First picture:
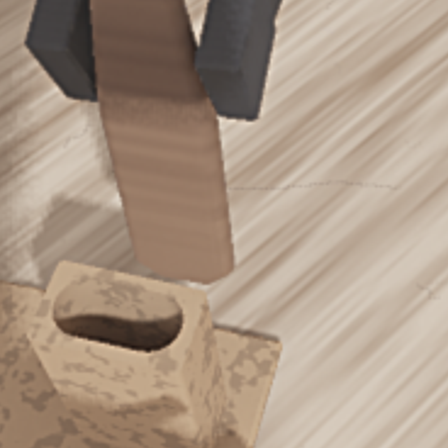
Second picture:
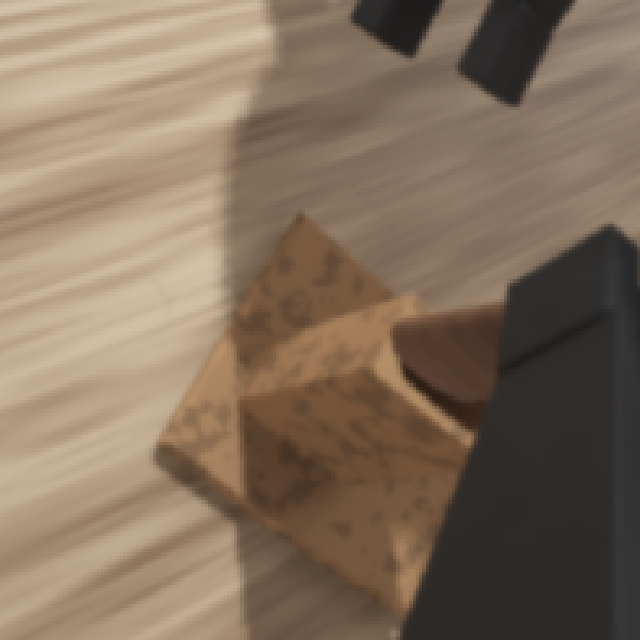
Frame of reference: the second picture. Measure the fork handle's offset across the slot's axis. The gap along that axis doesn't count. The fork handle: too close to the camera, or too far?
Too close

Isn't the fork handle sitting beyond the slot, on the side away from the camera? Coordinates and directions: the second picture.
No

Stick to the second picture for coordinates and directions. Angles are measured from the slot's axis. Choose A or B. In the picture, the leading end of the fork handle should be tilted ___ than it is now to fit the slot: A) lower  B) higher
A

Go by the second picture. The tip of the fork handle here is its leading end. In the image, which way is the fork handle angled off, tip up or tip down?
Tip up

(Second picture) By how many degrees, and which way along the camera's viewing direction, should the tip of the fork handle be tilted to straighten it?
3° toward the camera

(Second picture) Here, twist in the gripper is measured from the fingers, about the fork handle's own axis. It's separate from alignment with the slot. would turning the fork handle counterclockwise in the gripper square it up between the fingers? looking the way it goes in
yes

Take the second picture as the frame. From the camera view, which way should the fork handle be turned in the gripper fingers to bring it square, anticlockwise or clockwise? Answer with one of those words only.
anticlockwise

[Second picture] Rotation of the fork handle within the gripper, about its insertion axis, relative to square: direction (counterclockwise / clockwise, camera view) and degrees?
clockwise, 3°

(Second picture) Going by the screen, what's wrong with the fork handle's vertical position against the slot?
It's high

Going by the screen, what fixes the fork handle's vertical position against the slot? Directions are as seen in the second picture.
Bring it lower

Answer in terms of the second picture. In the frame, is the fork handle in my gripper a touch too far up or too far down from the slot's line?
up
